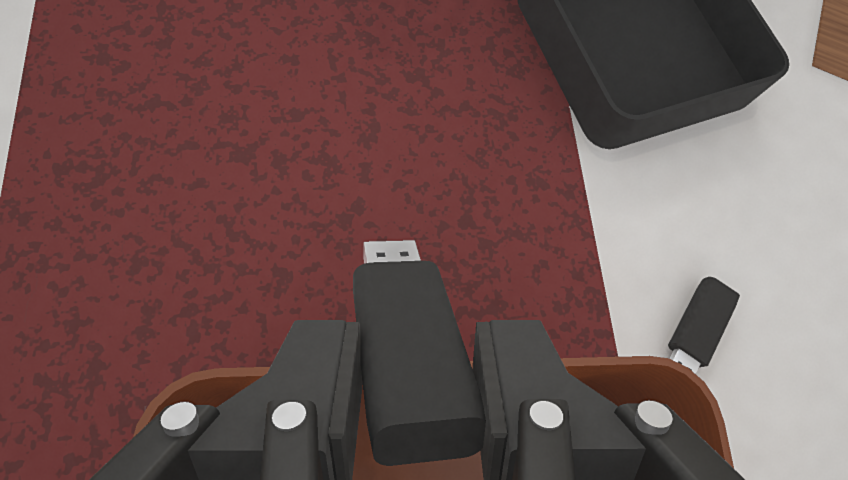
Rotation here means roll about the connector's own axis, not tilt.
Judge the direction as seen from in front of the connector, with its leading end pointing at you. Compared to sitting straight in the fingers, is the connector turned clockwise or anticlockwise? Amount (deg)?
Anticlockwise, 4°
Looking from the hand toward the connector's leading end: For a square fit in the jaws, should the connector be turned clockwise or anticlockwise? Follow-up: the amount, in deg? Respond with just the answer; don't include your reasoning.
Anticlockwise, 4°
